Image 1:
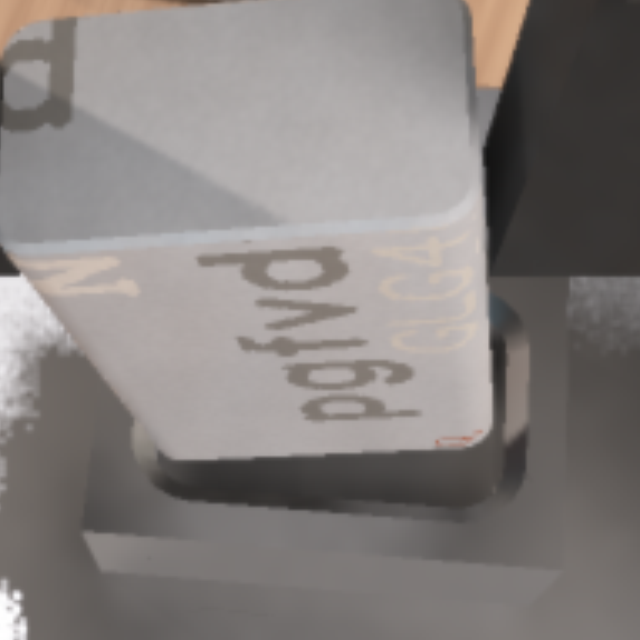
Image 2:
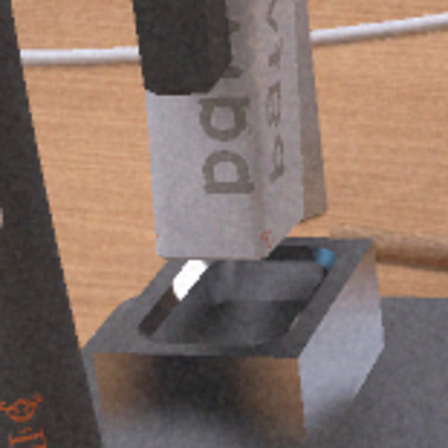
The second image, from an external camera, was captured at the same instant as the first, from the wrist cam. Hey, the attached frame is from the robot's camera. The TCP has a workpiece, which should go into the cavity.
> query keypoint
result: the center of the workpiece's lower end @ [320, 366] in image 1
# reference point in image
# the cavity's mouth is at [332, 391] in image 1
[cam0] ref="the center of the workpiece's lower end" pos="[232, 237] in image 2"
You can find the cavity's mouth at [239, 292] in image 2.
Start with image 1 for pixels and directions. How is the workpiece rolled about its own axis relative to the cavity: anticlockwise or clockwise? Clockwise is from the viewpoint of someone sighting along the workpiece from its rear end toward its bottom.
Anticlockwise
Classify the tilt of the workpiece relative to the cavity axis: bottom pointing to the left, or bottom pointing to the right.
Right
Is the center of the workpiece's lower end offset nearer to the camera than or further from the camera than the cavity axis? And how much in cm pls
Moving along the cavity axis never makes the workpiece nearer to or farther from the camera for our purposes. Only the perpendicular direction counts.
Nearer, 0.07 cm
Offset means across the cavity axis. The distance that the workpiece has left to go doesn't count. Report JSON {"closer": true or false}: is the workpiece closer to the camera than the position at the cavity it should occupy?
{"closer": true}
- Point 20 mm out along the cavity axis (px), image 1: [343, 322]
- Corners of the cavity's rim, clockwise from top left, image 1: [168, 280], [511, 306], [505, 507], [147, 478]
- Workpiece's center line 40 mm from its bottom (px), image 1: [252, 180]
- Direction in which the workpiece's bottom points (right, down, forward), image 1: [0.16, 0.33, 0.93]
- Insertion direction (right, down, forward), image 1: [0.00, 0.32, 0.95]
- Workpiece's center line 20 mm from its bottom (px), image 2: [225, 116]
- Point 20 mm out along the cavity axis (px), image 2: [225, 178]
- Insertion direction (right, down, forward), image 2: [0.08, 0.87, 0.48]
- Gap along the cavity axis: 0.91 cm
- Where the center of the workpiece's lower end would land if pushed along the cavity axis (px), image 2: [239, 288]
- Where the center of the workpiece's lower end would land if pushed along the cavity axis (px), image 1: [316, 395]
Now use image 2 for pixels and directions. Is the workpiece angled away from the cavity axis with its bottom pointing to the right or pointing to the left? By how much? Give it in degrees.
Left, 4 degrees
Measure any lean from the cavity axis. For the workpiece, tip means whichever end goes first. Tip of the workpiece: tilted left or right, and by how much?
Left by 4°
